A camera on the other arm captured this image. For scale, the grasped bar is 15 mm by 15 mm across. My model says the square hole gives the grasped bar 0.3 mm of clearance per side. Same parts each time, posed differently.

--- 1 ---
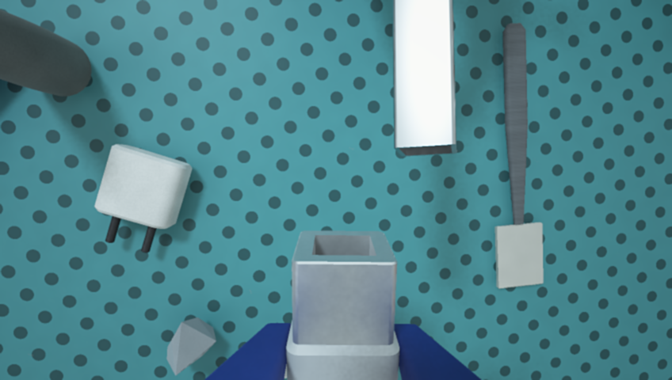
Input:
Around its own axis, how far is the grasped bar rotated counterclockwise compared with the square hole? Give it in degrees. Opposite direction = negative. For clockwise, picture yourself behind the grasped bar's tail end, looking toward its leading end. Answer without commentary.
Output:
-20

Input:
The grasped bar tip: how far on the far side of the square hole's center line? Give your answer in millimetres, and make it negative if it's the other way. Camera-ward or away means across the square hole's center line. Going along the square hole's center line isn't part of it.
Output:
7.7

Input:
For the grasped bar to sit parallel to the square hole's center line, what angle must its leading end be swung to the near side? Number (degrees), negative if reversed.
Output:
-14
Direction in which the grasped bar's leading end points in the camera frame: [0.00, 1.00, -0.06]
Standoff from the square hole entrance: 24.6 mm

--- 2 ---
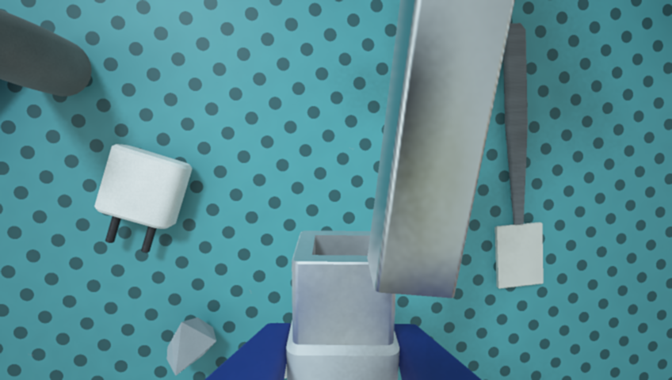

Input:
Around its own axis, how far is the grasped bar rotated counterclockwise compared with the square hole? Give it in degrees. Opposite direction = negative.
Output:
0

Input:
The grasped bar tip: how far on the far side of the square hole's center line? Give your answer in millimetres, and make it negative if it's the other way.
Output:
-20.1

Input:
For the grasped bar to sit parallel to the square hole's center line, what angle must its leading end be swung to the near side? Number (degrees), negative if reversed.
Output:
4
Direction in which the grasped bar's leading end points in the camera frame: [-0.09, 0.96, 0.26]
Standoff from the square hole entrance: 1.3 mm

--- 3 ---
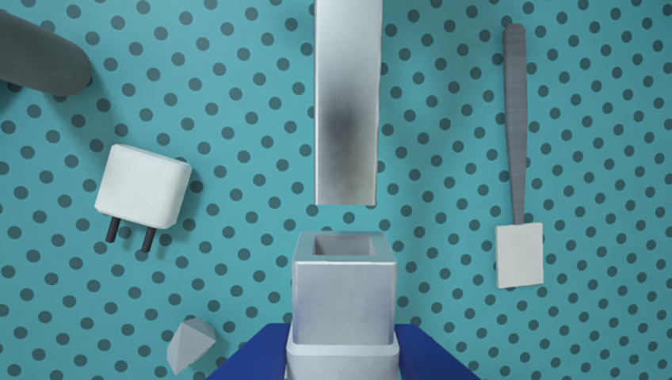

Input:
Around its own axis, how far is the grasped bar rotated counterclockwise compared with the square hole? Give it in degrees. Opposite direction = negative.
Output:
0

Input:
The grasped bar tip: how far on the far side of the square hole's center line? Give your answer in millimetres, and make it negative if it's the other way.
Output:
0.0

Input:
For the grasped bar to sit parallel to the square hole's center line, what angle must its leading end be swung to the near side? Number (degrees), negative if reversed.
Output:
0
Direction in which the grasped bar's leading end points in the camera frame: [-0.01, 0.98, 0.18]
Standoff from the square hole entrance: 12.5 mm
